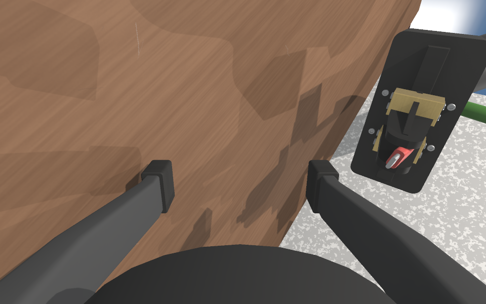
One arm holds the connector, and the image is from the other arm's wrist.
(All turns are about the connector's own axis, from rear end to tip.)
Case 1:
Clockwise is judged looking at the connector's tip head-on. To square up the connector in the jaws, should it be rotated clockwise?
No
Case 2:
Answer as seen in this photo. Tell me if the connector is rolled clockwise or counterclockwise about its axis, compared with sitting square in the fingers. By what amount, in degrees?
12 degrees clockwise
